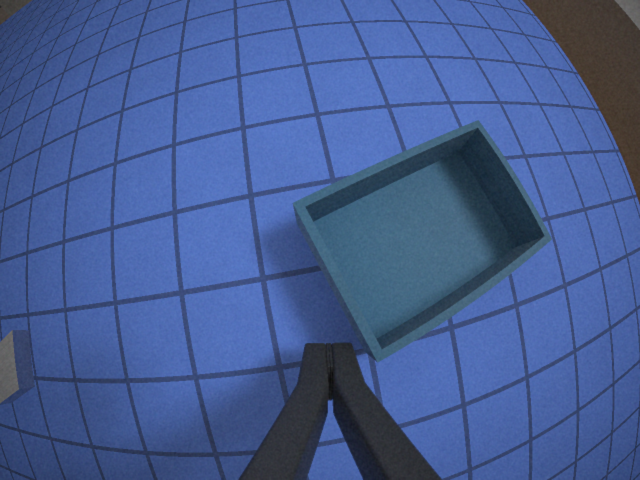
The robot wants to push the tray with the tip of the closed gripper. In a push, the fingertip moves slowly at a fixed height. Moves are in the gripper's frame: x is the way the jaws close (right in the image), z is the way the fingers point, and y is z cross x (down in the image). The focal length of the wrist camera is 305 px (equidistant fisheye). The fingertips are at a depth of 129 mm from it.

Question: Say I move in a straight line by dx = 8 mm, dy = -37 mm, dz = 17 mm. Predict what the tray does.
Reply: It slides, and turns clockwise by about 15° (seen from above).

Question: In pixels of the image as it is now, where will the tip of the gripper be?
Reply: [344, 270]

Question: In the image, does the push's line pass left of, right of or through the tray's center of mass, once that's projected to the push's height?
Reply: Left of it
